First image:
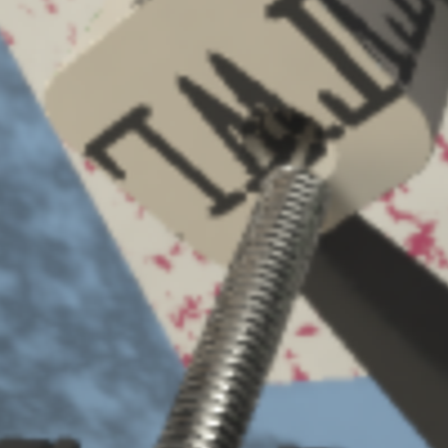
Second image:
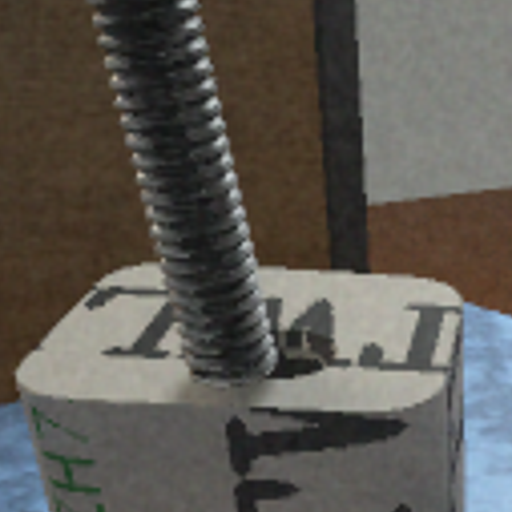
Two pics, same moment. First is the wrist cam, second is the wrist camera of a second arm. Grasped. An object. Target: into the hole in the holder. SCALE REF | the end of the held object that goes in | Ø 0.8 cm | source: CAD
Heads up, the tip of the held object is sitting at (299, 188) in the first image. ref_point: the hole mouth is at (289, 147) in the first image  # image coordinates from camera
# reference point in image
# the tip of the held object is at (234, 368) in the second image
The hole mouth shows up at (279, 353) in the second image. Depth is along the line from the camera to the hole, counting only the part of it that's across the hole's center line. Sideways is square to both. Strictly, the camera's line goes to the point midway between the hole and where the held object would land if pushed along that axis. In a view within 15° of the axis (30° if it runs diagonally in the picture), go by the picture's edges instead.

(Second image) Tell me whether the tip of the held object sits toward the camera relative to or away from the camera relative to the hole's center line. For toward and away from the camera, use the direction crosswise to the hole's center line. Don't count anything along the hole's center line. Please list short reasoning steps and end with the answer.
The second image: leading end at (234, 368), hole at (279, 353)
The first image: leading end at (299, 188), hole at (289, 147)
Let g be the gap along the axis, d the offset away from the second image's camera, and s the offset to the right in the second image
s ≈ -4.2 mm
In the second image it looks -1.1 mm out along the axis: 0.9 g + 0.43 d + 0.01 s = -1.1
In the first image it looks 2.9 mm across the axis (right is positive): -0.99 d + 0.14 s = 2.9
Solving: g = 0.5 mm, d = -3.5 mm
=> toward
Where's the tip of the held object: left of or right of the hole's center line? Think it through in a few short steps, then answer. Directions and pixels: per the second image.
Leading end at (234, 368), hole at (279, 353)
Gap along the axis ≈ 0.5 mm
Pushed straight in, it lands at (234, 373)
Its miss has a component of 47.0 px left
Scale that way ≈ 11.25 px/mm
Offset = 47.0 / 11.25 = 4.2 mm
=> left
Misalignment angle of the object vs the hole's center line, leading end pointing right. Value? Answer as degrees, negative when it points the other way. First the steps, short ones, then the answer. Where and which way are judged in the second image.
Leading end at (234, 368)
30 mm back along its center line: (149, 25)
If it were straight, that would be at (188, 21)
The difference has a component of 38.5 px left
At about 14.08 px/mm, that's 38.5 / 14.08 = 2.7 mm
Its tail end leans asin(2.7 / 30) = 5° that way, so its leading end points right
=> 5
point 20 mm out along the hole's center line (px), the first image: (239, 259)
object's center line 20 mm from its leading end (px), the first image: (250, 314)
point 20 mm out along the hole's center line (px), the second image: (257, 144)
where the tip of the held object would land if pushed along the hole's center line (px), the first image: (300, 186)
